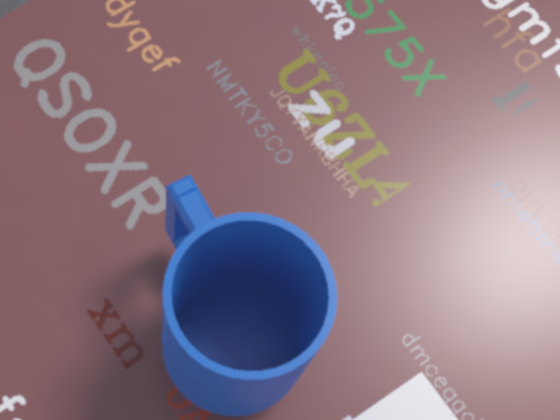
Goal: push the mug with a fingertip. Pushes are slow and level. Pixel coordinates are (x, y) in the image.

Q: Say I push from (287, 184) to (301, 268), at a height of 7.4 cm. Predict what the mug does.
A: It slides, and turns clockwise by about 15° (seen from above).
